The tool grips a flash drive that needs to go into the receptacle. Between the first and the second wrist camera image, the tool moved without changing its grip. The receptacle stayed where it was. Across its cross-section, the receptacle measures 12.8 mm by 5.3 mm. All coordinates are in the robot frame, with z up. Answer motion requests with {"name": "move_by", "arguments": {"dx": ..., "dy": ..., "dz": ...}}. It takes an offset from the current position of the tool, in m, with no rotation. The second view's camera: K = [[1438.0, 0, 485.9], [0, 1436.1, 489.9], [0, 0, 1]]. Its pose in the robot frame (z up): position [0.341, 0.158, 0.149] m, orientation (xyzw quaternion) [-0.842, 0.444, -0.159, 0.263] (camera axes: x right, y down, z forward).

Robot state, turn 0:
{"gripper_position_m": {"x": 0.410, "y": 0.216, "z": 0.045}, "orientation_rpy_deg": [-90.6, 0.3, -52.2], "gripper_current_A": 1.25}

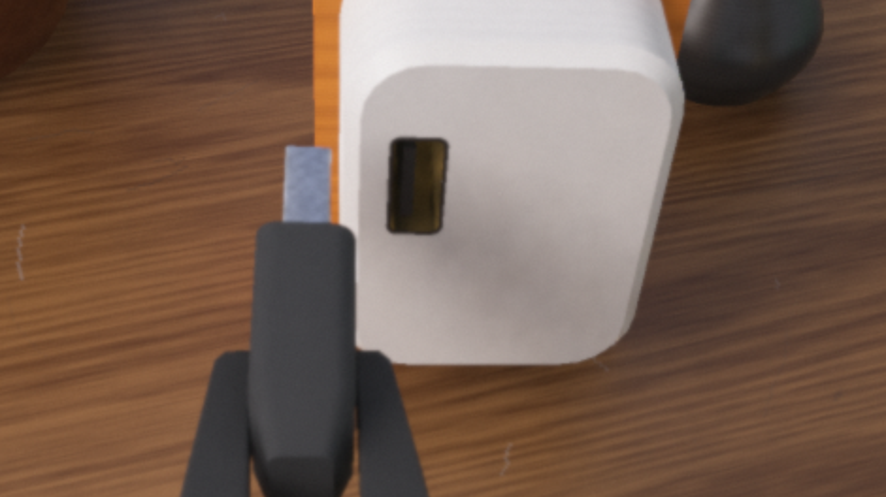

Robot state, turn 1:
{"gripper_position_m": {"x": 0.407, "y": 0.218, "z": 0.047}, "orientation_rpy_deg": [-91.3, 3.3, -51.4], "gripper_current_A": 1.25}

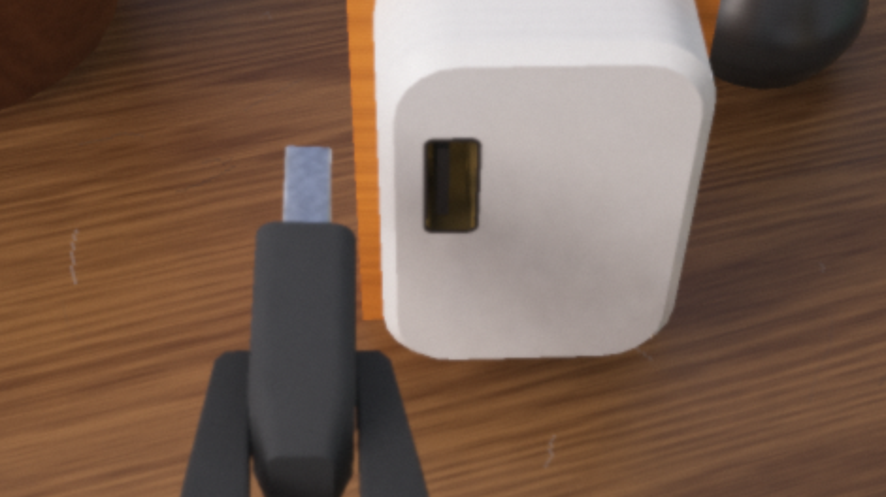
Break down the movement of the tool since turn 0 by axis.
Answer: {"x": -0.003, "y": 0.002, "z": 0.002}
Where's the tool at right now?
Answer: {"x": 0.407, "y": 0.218, "z": 0.047}
